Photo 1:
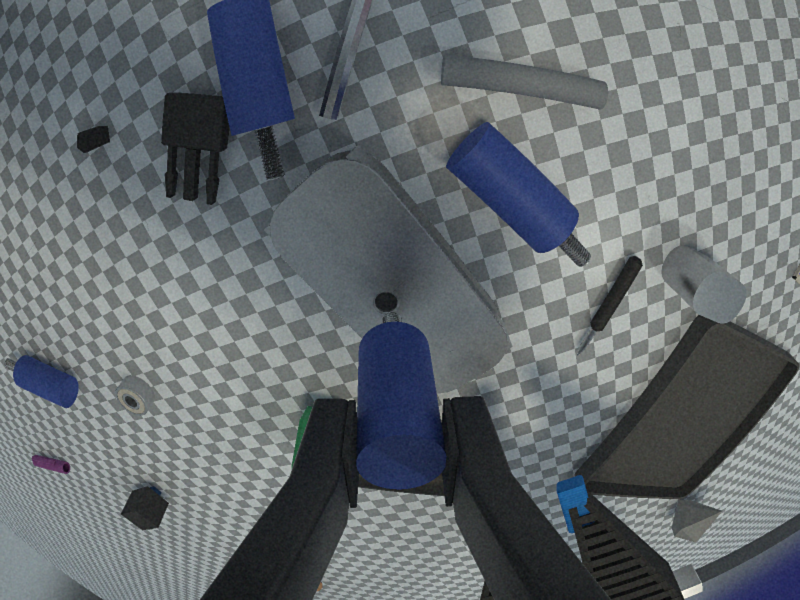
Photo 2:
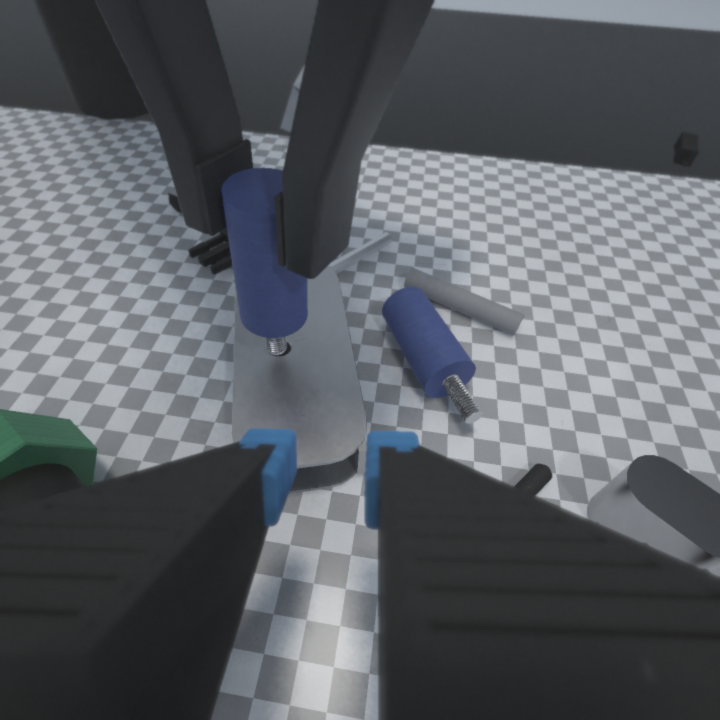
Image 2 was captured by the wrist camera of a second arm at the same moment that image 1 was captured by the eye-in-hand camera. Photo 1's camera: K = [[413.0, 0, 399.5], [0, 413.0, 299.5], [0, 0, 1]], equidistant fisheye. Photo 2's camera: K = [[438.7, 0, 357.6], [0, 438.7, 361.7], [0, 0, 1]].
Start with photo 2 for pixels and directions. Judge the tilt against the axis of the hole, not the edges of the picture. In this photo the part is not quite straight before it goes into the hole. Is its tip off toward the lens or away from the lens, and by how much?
Away from the lens, 2°
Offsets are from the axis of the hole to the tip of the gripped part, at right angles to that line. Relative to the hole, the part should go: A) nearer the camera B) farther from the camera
B
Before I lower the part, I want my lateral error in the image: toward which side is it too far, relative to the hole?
The left.
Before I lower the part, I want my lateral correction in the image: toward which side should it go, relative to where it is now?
The right.
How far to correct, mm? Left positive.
-1.2 mm
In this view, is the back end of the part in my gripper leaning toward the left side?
No
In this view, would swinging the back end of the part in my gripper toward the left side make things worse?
No
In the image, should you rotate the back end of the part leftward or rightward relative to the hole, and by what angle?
Leftward, 3°
